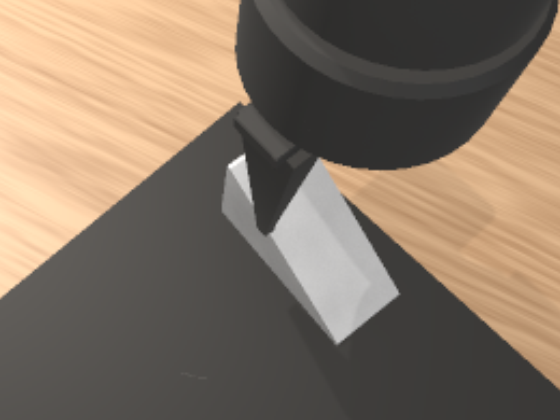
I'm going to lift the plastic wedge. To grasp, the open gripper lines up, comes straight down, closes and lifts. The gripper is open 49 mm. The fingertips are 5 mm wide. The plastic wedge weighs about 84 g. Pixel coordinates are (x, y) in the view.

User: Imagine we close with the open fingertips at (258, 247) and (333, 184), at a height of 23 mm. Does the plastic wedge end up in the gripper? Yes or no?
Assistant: Yes
